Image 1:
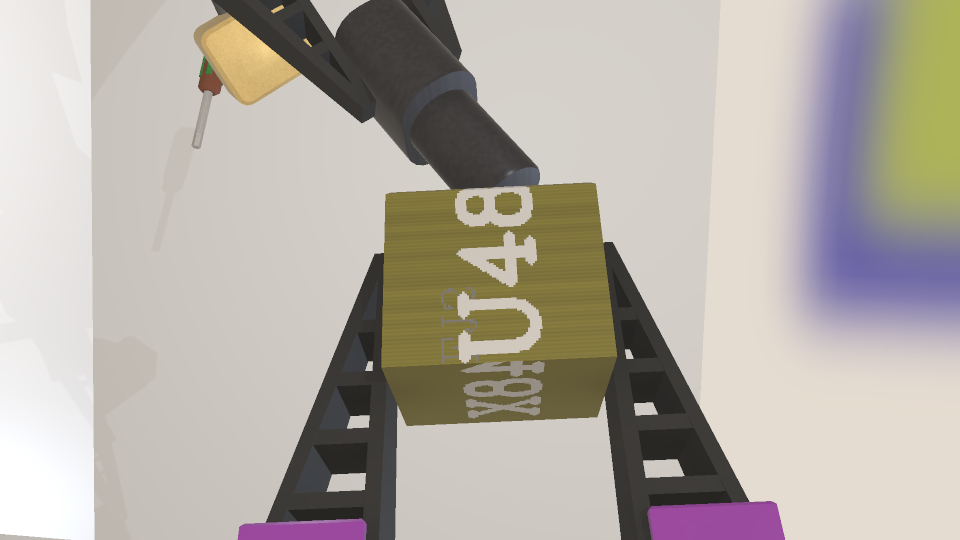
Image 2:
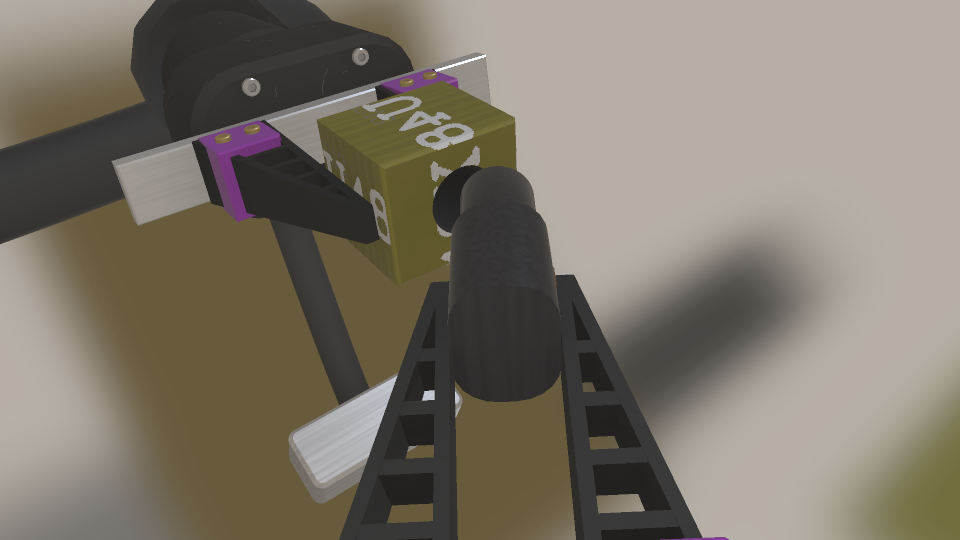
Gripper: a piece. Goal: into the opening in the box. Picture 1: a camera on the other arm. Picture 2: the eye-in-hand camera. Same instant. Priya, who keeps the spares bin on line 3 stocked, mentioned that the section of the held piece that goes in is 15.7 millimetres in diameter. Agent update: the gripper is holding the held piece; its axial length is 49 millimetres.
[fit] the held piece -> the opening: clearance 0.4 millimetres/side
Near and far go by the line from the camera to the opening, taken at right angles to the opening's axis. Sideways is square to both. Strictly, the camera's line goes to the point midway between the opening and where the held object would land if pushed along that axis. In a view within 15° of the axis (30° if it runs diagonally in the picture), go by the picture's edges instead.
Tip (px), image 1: [509, 196]
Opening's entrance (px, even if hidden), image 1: [501, 232]
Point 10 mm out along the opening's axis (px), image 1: [499, 186]
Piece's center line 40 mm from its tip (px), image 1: [397, 70]
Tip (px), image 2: [497, 197]
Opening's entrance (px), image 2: [463, 199]
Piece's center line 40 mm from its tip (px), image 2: [503, 312]
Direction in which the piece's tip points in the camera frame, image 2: [-0.01, -0.57, 0.82]
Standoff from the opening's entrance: 10.5 mm
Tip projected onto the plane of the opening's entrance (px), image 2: [469, 179]
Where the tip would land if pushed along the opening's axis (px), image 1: [512, 243]
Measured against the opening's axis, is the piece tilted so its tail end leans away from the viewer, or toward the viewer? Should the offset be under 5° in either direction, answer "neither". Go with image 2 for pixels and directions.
Toward
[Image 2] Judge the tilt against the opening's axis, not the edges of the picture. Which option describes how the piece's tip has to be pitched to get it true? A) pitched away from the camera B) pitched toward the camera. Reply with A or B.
B
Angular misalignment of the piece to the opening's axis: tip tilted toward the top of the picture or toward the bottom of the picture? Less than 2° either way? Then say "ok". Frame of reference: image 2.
Up
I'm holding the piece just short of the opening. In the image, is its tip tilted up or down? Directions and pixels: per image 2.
Up
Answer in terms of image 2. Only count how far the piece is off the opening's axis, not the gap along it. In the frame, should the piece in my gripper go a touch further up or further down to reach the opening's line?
down
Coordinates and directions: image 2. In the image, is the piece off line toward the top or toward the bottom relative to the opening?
Toward the top
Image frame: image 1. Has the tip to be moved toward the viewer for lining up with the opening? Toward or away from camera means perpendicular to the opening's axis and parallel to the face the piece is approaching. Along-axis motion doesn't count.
Yes
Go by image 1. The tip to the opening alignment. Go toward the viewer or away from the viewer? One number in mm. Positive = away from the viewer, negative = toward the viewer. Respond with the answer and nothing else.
-4.5
